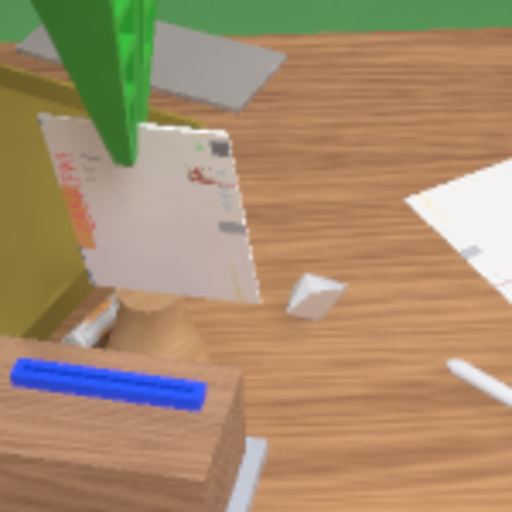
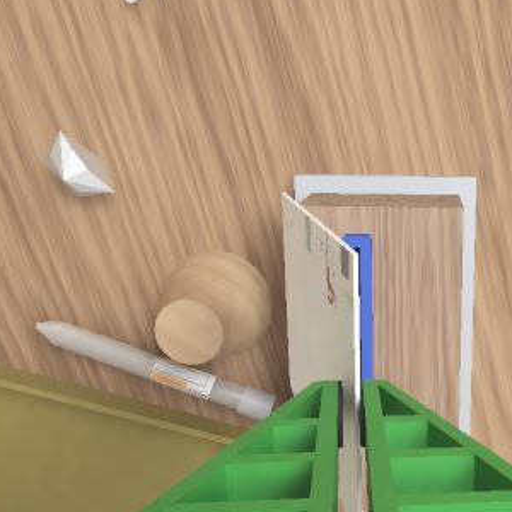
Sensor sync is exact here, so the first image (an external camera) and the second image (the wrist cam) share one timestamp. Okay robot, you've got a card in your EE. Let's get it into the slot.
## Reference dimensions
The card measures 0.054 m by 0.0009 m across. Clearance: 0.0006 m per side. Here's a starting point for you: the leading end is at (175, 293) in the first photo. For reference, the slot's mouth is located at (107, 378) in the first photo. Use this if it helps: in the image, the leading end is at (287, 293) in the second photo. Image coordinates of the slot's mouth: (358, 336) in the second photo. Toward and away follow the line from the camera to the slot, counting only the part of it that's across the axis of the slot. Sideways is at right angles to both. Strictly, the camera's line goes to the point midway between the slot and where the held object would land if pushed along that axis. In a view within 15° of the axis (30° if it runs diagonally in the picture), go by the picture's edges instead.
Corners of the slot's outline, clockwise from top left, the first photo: (25, 365), (192, 387), (191, 392), (23, 369)
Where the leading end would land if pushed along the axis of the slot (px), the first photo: (179, 350)
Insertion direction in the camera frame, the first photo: [0.01, 0.81, 0.58]
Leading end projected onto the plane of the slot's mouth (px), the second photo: (300, 275)

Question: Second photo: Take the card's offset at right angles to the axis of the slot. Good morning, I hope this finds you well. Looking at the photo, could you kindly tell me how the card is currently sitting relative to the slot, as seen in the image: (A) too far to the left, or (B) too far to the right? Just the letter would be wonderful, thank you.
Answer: A

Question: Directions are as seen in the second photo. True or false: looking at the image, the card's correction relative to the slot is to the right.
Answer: True

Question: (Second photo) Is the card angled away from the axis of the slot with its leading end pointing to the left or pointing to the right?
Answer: Left

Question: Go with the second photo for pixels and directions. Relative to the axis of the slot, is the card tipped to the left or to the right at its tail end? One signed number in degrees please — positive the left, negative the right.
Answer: -16
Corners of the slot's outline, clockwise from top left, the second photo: (353, 248), (359, 248), (362, 419), (356, 419)
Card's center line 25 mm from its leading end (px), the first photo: (164, 248)
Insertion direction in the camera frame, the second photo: [-0.02, -0.30, 0.95]

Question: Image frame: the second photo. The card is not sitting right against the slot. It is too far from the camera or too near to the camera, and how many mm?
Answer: Too near to the camera, by 9.5 mm.
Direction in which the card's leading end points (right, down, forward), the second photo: [-0.32, -0.30, 0.90]
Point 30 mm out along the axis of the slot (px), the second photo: (349, 366)
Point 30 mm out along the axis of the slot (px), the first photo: (100, 305)
